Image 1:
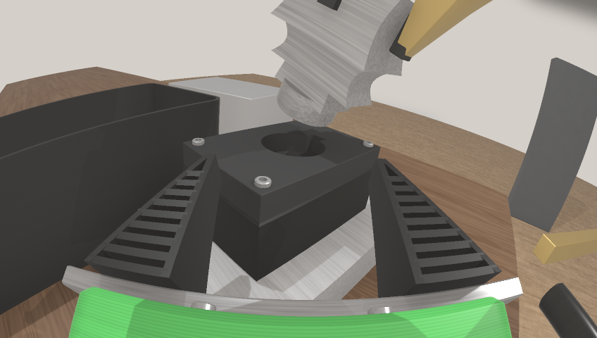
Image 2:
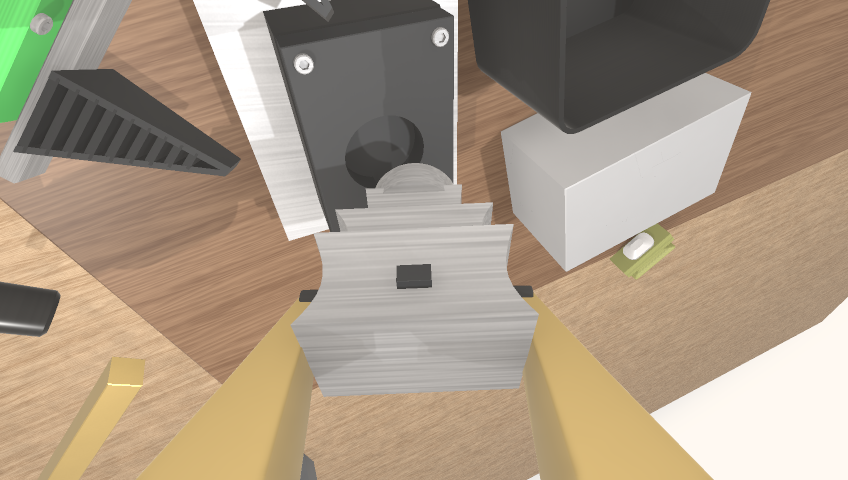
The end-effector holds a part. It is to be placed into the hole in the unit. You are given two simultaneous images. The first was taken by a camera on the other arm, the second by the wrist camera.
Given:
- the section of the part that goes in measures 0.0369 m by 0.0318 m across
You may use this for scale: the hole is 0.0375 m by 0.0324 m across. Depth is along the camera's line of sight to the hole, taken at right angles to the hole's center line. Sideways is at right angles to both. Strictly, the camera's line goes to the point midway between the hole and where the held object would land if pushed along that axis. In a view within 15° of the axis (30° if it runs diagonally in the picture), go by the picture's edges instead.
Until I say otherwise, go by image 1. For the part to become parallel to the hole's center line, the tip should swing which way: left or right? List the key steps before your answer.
Tip at (304, 109)
50 mm back along its center line: (346, 21)
If it were straight, that would be at (317, 13)
The difference has a component of 28.3 px right
At about 2.13 px/mm, that's 28.3 / 2.13 = 13.3 mm
Its tail end leans asin(13.3 / 50) = 15° that way, so its tip points left
=> Right
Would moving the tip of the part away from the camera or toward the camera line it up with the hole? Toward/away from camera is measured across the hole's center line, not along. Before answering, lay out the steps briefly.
Image 1: tip at (304, 109), hole at (293, 143)
Image 2: tip at (415, 196), hole at (385, 154)
Let g be the gap along the axis, d the offset away from image 1's camera, and s the offset to the right in image 1
s ≈ 3.1 mm
In image 1 it looks 18.6 mm out along the axis: 0.94 g + 0.34 d = 18.6
In image 2 it looks 19.3 mm out along the axis: 0.57 g + 0.78 d + 0.26 s = 19.3
Solving: g = 15.2 mm, d = 12.6 mm
=> Toward
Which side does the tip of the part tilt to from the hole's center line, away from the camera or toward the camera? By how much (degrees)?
Away, 14°
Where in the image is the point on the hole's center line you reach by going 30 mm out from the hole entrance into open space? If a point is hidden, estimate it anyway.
(301, 83)
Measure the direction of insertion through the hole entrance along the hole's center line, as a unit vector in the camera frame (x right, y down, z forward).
[-0.13, 0.90, 0.43]
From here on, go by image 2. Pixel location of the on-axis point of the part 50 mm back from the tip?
(417, 297)
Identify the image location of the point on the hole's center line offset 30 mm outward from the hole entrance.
(413, 197)
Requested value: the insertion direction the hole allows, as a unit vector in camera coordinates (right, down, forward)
[-0.38, -0.63, 0.67]
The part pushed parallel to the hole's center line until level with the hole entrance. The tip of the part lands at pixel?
(401, 175)
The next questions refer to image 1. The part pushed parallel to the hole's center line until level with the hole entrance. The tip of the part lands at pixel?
(300, 136)
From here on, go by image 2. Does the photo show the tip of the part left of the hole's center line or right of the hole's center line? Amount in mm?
Right, 1.0 mm
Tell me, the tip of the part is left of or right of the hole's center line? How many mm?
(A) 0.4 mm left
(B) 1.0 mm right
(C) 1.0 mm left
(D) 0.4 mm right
B
